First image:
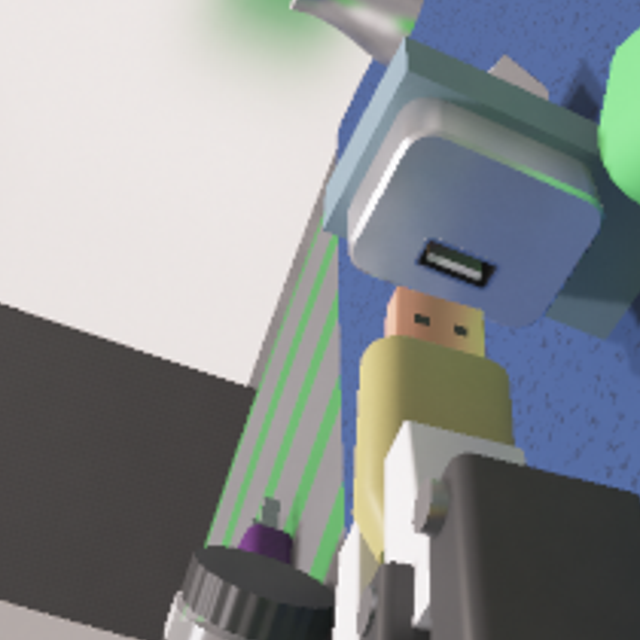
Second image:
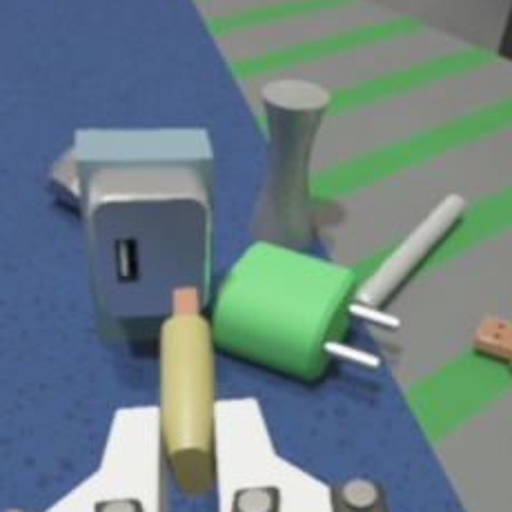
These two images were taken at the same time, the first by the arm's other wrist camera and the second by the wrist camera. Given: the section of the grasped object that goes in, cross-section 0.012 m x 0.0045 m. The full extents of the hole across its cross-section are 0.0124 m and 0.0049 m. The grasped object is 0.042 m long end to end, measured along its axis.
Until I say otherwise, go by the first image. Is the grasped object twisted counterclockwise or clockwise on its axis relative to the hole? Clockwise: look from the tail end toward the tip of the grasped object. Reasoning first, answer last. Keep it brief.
Across its tip, its midline runs from (391, 297) to (477, 322)
Matched to the hole, that would run from (393, 294) to (475, 325)
So it's rolled about 6° counterclockwise
Final answer: Counterclockwise
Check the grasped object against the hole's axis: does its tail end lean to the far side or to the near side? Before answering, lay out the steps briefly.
If it were straight, the grasped object would be seen about 35° from end-on
It's seen about 39° from end-on
Its tail end leans 39 - 35 = 4° to the far side, so its tip points to the near side
Final answer: Far side
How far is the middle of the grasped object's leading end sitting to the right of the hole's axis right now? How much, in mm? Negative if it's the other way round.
-3.9
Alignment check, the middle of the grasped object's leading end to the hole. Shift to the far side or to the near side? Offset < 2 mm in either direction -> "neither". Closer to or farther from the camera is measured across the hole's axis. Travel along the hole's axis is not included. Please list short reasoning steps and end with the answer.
The first image: tip at (435, 309), hole at (457, 264)
The second image: tip at (188, 311), hole at (127, 261)
Let g be the gap along the axis, d the offset away from the first image's camera, and s the offset to the right in the first image
s ≈ -3.9 mm
In the first image it looks 5.5 mm out along the axis: 0.54 g + 0.84 d + 0.02 s = 5.5
In the second image it looks 11.4 mm across the axis (right is positive): -0.85 d + 0.52 s = 11.4
Solving: g = 34.9 mm, d = -15.8 mm
Final answer: Far side
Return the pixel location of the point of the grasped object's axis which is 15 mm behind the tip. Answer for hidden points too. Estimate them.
(435, 388)
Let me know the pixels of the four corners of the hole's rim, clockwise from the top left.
(430, 239), (497, 266), (483, 289), (416, 263)
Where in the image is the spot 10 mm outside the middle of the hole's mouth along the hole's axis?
(461, 299)
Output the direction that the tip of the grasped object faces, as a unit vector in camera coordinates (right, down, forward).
[-0.08, -0.73, 0.68]
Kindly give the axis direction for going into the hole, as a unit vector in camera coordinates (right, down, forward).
[-0.13, -0.67, 0.73]
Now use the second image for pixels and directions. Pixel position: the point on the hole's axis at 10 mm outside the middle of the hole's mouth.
(129, 285)
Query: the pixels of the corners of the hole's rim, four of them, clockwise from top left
(115, 240), (136, 239), (138, 280), (119, 281)
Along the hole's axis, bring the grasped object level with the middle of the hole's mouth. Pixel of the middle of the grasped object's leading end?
(172, 218)
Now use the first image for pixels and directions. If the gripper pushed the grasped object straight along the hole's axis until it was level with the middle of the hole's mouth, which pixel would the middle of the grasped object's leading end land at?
(425, 183)
